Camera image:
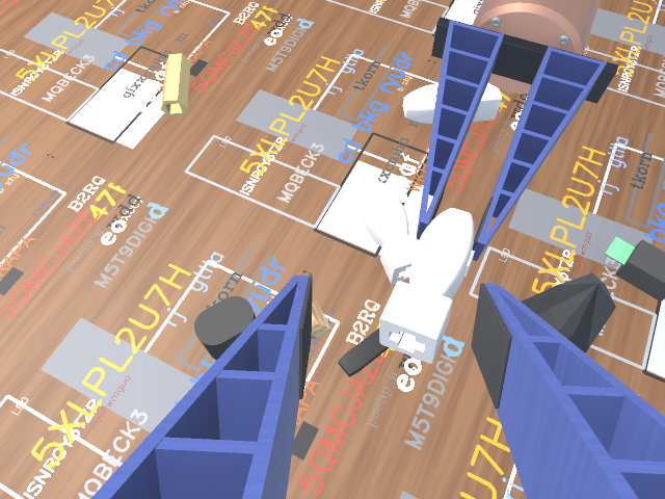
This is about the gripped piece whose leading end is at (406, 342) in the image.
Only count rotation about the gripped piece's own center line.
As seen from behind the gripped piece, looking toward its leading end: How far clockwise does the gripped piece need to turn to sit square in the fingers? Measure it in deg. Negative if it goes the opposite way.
-6
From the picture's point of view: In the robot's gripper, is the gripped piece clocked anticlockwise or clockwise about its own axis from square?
Anticlockwise
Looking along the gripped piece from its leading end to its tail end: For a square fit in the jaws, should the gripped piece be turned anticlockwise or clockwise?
Clockwise
